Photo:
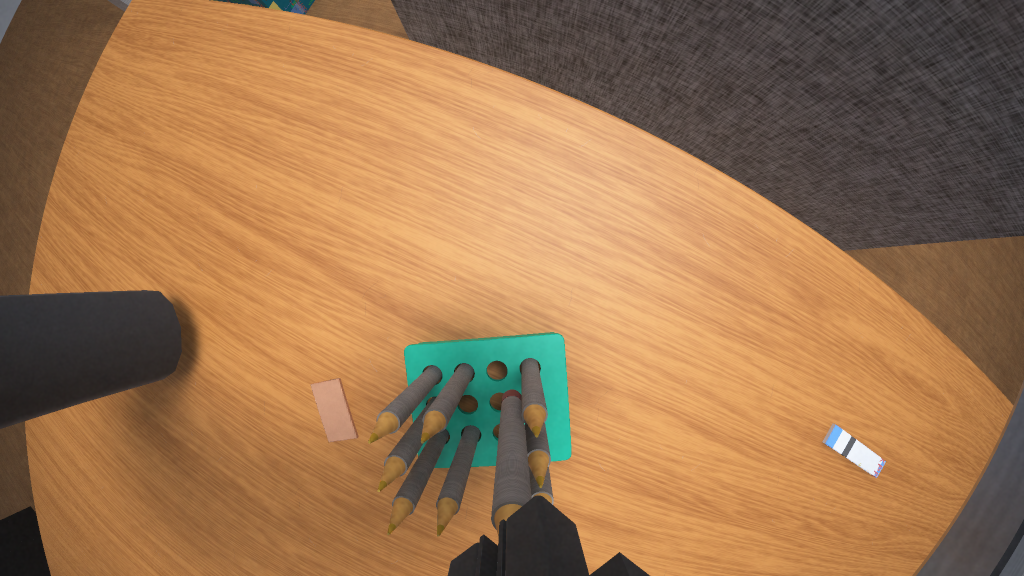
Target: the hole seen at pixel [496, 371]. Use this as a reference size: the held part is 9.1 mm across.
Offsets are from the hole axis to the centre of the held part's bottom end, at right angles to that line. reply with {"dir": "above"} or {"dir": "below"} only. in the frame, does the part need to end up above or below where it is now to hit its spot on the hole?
{"dir": "above"}
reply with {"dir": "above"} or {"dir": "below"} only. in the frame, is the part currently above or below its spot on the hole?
{"dir": "below"}
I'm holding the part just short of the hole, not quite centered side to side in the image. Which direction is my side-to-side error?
Rightward.
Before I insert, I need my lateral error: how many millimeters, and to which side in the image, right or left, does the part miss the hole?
8.9 mm, right
